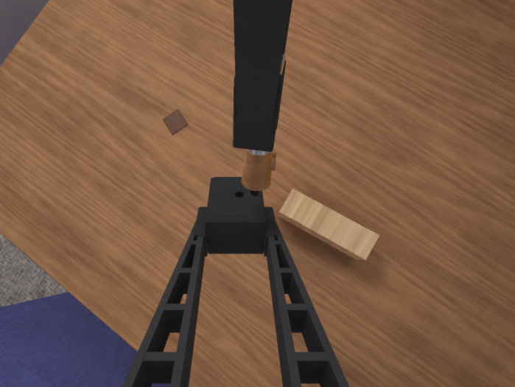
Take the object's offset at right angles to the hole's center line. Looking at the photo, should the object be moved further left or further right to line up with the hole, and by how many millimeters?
Further left, 7.7 mm
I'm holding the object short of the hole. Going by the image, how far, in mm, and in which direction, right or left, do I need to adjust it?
7.7 mm, left
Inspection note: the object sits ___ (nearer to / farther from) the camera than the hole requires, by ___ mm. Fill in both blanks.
Nearer to, 10.3 mm
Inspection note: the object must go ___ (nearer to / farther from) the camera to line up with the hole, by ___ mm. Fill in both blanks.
Farther from, 10.3 mm
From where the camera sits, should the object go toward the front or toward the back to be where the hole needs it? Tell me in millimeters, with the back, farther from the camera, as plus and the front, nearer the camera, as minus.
+10.3 mm
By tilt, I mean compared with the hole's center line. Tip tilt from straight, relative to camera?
5° away from the camera.
